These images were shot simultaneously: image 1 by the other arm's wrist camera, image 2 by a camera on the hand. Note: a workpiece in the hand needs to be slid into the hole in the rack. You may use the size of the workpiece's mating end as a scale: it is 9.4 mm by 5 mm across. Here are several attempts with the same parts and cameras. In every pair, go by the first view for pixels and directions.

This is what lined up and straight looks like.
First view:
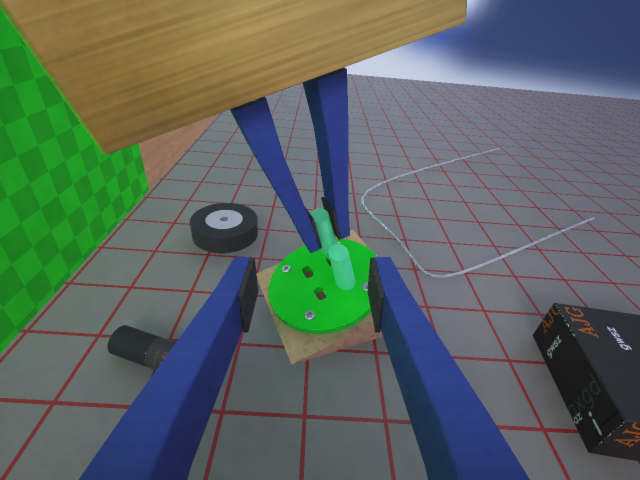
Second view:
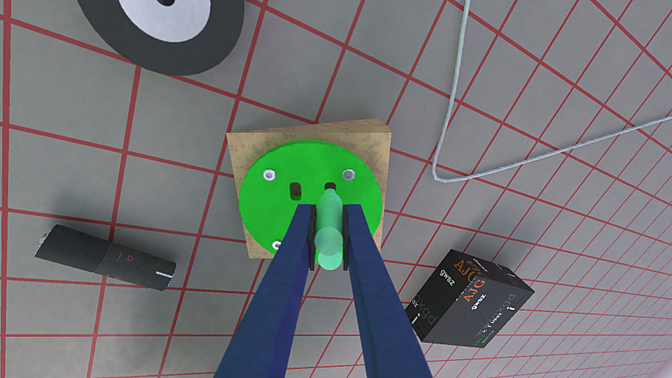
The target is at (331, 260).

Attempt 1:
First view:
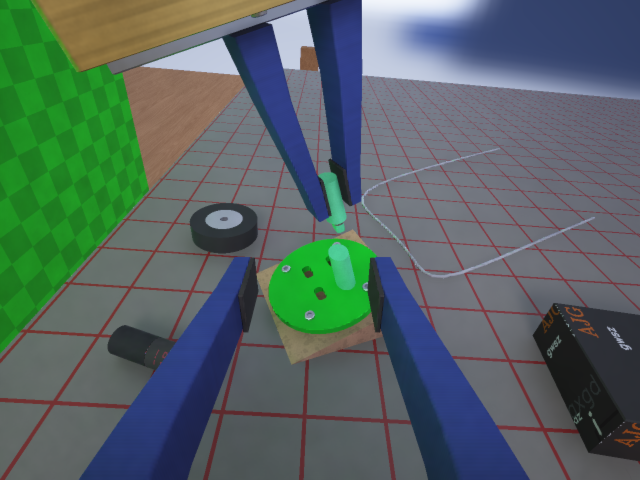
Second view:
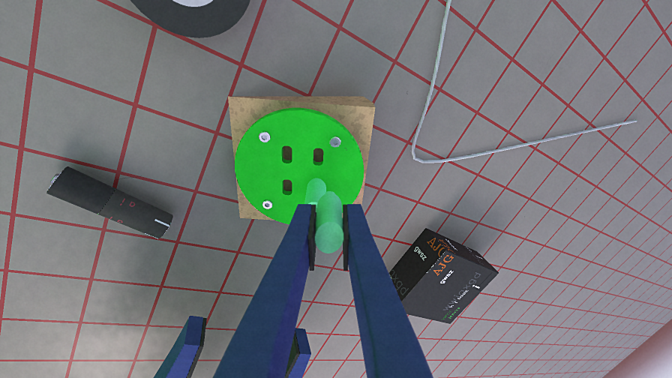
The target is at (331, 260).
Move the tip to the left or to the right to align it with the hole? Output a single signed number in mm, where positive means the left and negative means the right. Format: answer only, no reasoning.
+9

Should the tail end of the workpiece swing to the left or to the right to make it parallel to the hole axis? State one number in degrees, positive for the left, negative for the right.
-1

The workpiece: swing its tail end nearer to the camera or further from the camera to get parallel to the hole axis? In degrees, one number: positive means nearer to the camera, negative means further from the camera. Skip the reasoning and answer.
+6

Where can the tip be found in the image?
(338, 228)
